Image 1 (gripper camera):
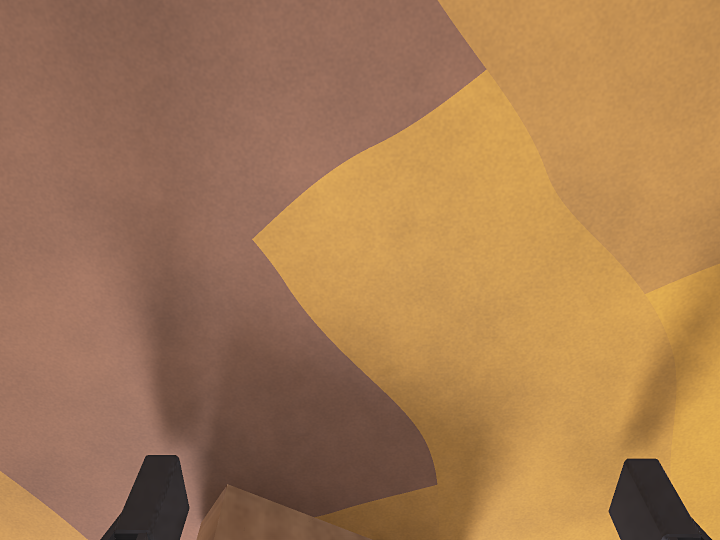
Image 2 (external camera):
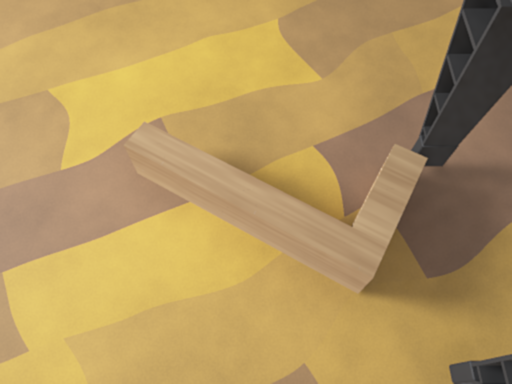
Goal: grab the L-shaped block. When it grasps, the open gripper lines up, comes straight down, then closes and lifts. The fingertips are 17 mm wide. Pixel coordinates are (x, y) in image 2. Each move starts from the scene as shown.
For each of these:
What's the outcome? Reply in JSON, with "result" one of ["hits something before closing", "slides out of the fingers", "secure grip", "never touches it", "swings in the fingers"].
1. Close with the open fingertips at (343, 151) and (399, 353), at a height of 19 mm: {"result": "secure grip"}
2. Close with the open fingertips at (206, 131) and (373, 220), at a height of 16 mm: {"result": "hits something before closing"}
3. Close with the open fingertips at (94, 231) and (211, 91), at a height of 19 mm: {"result": "secure grip"}
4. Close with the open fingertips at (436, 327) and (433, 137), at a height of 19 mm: {"result": "slides out of the fingers"}
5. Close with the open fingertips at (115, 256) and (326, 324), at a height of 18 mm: {"result": "never touches it"}
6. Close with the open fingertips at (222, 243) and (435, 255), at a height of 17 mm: {"result": "slides out of the fingers"}
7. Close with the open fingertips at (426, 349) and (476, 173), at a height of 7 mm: {"result": "never touches it"}
